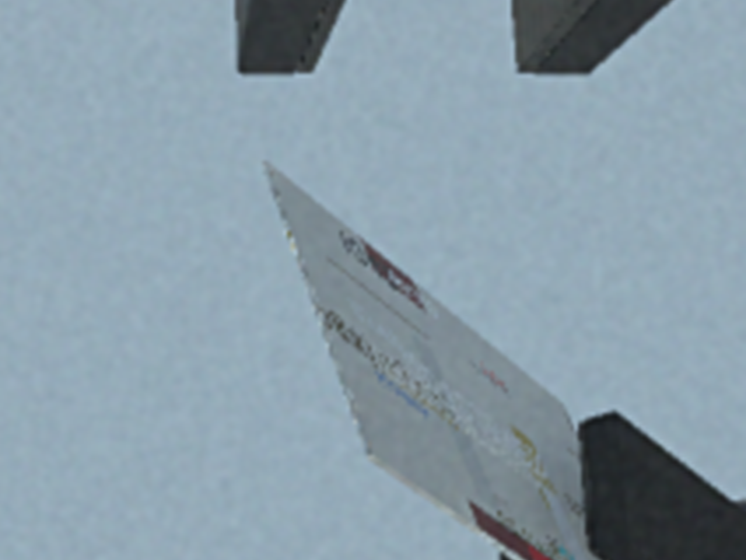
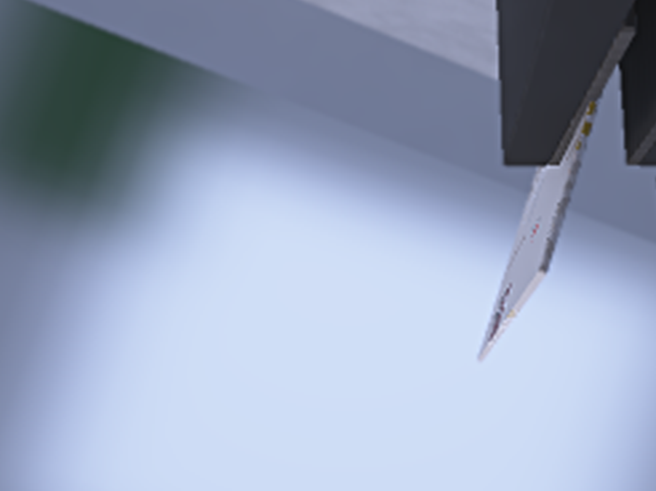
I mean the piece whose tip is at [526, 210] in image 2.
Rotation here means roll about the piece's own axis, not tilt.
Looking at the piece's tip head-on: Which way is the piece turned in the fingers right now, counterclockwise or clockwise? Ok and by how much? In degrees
counterclockwise, 19 degrees
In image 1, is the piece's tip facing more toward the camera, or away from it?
toward
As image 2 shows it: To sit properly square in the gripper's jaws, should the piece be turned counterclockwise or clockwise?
counterclockwise
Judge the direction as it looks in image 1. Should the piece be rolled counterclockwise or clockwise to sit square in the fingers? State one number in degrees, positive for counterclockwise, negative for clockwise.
-19
